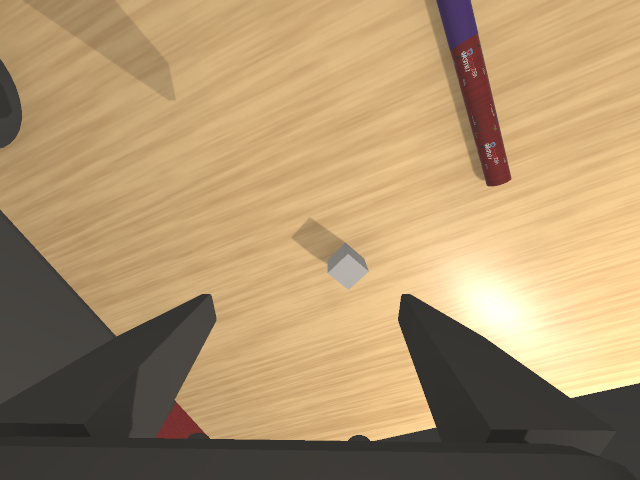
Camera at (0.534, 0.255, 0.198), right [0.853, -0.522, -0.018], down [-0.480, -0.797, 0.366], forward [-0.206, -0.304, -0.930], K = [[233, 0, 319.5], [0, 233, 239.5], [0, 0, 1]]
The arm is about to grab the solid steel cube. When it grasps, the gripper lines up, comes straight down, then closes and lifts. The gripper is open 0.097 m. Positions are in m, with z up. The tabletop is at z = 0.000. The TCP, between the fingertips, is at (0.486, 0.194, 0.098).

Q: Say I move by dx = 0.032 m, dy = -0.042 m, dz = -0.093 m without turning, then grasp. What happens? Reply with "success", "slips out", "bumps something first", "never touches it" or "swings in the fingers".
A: success

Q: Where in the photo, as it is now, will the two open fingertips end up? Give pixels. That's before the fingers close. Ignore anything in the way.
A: (314, 260) and (420, 260)

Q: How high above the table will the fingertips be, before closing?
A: 0.005 m

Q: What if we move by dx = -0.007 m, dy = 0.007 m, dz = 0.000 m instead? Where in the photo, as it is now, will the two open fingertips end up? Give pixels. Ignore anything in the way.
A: (195, 301) and (381, 302)

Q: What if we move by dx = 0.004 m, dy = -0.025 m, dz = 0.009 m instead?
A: (244, 348) and (432, 349)

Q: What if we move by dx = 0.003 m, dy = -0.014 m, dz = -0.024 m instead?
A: (248, 296) and (401, 297)

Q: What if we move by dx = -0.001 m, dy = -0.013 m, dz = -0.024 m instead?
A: (242, 298) and (394, 298)

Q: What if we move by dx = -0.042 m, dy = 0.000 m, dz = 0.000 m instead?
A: (157, 338) and (329, 339)

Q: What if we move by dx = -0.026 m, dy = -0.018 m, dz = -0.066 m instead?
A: (239, 284) and (356, 284)

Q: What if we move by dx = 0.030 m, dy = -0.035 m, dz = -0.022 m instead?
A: (301, 304) and (456, 304)

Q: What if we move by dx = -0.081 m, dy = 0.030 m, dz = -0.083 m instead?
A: (164, 262) and (272, 261)
